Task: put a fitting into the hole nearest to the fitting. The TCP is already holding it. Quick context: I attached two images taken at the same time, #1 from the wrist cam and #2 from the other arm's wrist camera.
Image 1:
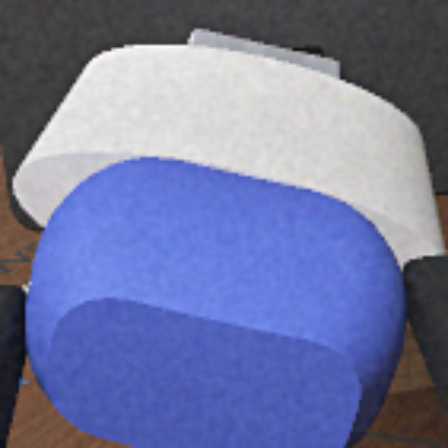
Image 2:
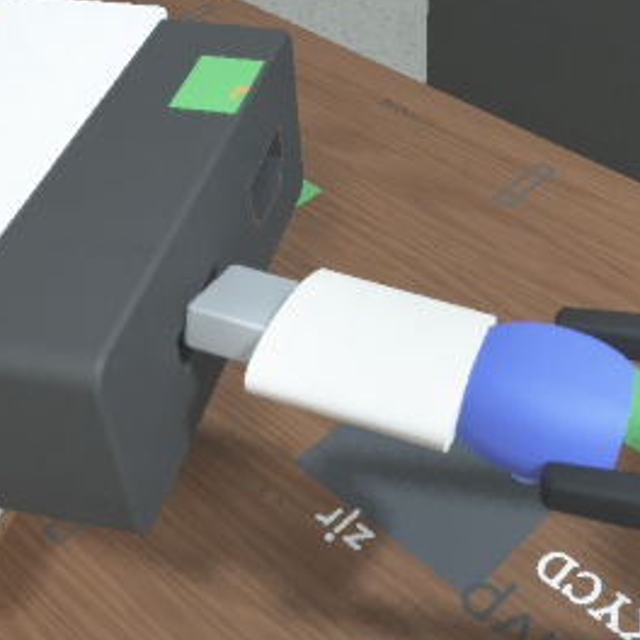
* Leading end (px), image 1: [261, 70]
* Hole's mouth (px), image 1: [250, 84]
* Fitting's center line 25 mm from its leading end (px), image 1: [249, 132]
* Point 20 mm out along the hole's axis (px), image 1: [253, 120]
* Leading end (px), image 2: [209, 302]
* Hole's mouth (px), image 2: [200, 317]
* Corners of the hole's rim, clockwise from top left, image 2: [216, 262], [222, 296], [184, 374], [177, 340]
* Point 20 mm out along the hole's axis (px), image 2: [295, 330]
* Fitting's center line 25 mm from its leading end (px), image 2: [325, 336]
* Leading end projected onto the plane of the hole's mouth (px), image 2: [202, 301]
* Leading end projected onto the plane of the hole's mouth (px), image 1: [260, 68]

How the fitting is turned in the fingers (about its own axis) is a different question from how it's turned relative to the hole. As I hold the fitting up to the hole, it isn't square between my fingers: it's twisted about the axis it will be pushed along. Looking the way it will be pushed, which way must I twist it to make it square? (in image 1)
Counterclockwise

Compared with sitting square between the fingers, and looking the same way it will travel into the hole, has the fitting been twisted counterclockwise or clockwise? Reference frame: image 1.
clockwise

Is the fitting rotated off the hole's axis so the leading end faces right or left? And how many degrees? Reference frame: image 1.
Right, 5.0°

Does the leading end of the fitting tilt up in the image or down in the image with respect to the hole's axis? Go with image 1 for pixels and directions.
Up

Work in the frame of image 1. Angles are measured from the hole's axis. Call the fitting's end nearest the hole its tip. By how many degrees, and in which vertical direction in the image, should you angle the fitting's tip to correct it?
5.8° down

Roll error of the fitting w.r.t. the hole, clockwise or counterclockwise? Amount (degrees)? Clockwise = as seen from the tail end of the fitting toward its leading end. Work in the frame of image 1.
Clockwise, 18.3°

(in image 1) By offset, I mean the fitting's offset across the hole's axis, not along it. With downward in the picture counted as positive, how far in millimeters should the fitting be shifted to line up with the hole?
+2.6 mm

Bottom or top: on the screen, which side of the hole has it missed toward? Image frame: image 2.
top
